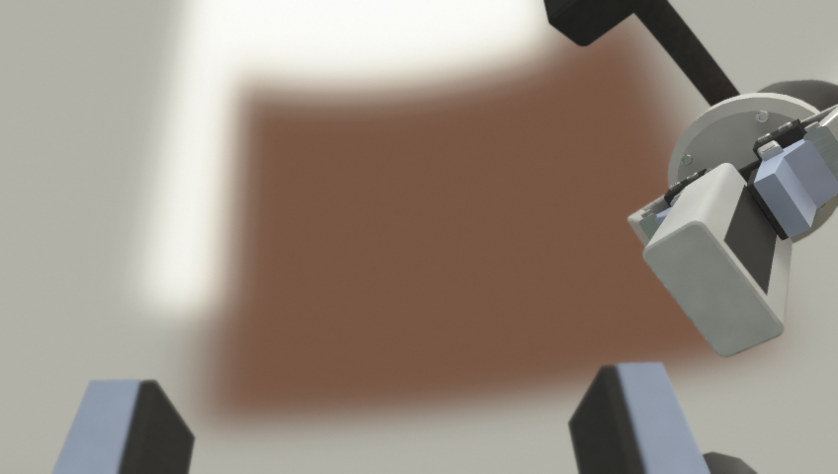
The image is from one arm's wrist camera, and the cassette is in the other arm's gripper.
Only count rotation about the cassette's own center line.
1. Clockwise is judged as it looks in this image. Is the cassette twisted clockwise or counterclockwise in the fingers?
counterclockwise
